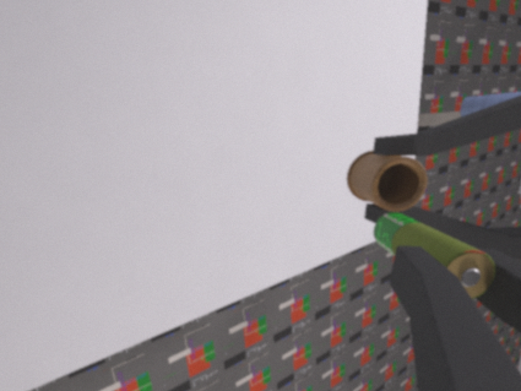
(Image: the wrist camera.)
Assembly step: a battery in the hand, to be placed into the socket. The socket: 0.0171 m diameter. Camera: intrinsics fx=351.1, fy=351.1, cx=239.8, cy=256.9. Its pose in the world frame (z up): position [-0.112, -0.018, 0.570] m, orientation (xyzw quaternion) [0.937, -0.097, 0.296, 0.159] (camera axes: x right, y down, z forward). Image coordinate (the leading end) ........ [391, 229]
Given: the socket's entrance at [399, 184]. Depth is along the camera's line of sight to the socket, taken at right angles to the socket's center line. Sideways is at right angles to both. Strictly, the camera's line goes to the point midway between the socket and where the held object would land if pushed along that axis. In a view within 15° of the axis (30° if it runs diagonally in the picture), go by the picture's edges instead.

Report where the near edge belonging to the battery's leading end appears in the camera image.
[375, 222]
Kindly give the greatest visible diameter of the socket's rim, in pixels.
45 px
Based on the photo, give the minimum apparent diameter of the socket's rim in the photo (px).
39 px
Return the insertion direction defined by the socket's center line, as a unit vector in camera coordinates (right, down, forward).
[0.02, -0.32, 0.95]
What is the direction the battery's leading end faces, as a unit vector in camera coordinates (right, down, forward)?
[0.00, -0.32, 0.95]
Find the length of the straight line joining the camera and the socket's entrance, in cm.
16.2 cm
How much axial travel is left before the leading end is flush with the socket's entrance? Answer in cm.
1.2 cm
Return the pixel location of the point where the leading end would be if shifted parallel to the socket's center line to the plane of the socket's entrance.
[380, 223]
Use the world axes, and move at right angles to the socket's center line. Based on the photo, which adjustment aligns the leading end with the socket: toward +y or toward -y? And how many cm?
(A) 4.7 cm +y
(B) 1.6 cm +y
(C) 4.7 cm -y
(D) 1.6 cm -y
B
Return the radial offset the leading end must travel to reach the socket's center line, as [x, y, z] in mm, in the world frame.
[6.2, 15.7, 3.9]
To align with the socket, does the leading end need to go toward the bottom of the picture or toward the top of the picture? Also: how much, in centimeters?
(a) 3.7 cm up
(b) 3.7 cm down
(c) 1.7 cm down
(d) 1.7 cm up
d
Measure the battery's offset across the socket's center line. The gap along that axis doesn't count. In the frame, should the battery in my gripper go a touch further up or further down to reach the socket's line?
up
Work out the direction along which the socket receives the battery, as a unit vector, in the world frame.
[0.60, -0.04, -0.80]
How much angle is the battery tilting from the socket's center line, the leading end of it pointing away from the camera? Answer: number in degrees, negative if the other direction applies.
-1
